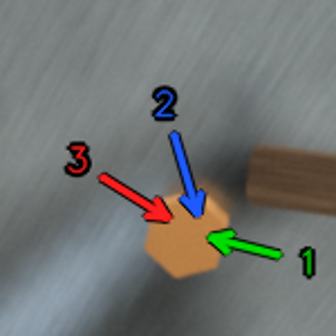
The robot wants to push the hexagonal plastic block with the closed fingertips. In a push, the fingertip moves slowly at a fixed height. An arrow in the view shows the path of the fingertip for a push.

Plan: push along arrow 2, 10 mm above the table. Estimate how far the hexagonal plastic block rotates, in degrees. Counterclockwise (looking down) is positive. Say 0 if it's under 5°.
-17
